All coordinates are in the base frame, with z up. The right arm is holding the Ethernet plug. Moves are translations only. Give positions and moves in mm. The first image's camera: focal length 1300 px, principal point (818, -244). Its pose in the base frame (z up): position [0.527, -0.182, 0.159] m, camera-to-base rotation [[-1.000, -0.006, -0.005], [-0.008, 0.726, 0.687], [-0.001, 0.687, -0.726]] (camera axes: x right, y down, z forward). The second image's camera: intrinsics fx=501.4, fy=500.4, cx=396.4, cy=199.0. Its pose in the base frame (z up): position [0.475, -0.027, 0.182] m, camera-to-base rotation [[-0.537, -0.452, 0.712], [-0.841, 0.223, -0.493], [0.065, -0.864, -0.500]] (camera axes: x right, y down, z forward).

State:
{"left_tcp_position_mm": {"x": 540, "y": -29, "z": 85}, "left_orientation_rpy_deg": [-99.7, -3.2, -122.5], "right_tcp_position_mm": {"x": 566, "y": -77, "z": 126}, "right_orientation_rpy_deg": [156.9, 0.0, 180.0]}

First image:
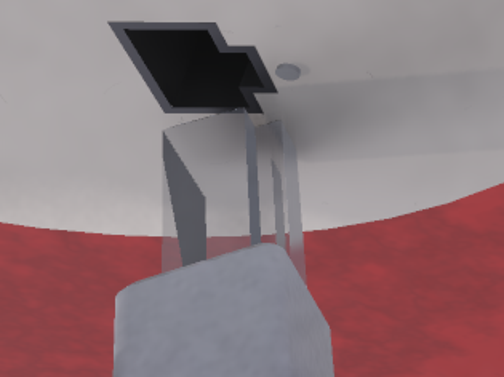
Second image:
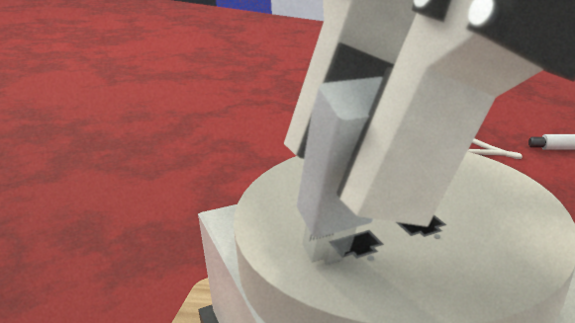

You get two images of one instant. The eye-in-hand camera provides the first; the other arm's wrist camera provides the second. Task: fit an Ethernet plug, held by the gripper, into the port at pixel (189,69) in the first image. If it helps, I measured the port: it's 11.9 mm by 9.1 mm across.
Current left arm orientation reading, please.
[-99.7, -3.2, -122.5]
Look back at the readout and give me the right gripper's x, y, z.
{"x": 566, "y": -77, "z": 126}
